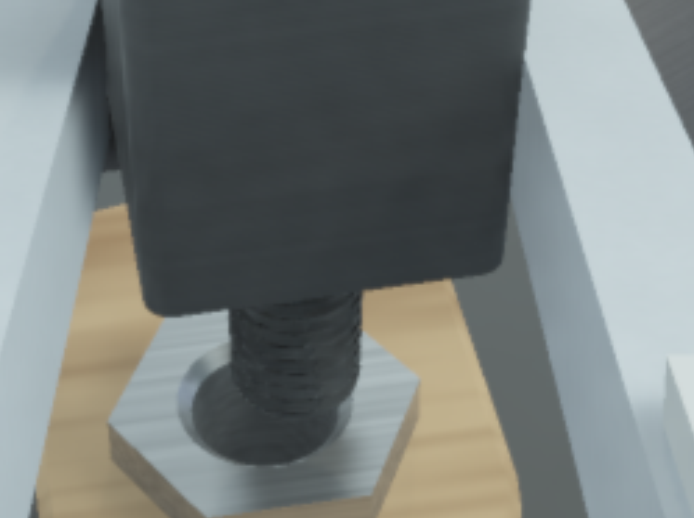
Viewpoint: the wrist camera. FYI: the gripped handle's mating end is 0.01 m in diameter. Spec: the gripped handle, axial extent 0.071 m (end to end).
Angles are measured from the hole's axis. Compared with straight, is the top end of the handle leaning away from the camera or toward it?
Toward
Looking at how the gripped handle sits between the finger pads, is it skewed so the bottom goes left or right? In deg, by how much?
Left, 1 degree
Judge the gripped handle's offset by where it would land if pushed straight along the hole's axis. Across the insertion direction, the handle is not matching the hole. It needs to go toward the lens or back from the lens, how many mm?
Back from the lens, 0.8 mm.
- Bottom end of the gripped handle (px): [295, 369]
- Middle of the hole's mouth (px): [264, 399]
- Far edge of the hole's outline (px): [263, 345]
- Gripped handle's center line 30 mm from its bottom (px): [295, 92]
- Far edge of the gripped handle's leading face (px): [293, 318]
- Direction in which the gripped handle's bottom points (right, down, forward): [0.04, 0.68, 0.73]
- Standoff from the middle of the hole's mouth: 4.2 mm
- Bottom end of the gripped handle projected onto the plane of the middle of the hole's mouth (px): [295, 406]
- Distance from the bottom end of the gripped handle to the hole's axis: 2.5 mm
